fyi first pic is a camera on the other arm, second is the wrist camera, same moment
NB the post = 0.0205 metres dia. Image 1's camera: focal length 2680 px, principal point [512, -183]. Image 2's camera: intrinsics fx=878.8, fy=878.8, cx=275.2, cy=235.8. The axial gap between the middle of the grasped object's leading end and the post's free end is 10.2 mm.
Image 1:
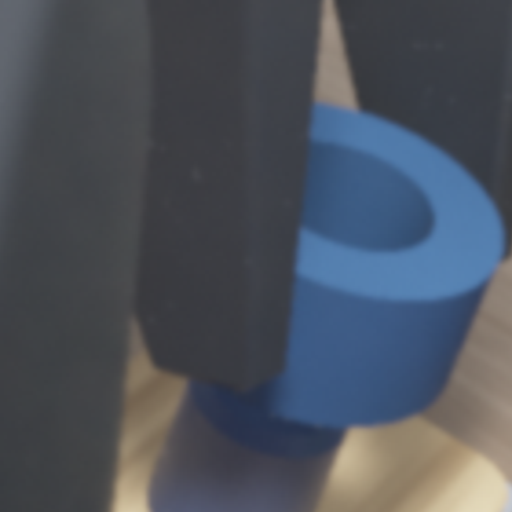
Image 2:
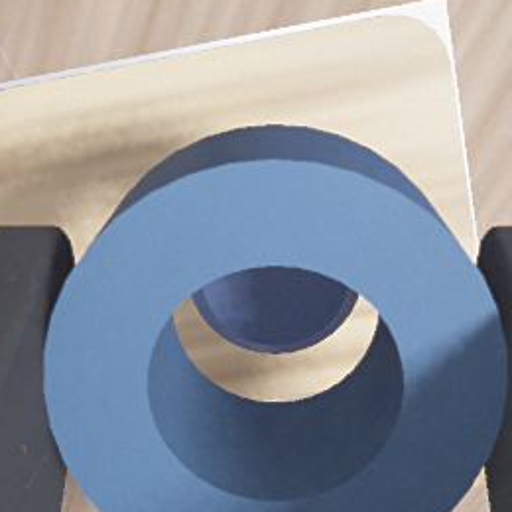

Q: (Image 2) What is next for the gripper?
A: It's lined up and straight, so guide it straight on.
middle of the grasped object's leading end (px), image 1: [300, 321]
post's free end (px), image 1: [275, 388]
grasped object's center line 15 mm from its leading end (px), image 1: [339, 220]
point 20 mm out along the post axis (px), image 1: [327, 256]
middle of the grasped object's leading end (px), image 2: [275, 308]
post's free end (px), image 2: [275, 277]
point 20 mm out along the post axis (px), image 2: [275, 344]
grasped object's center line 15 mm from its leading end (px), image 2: [275, 369]
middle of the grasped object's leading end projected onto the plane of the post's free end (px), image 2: [275, 277]
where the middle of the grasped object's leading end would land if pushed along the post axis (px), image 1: [274, 387]
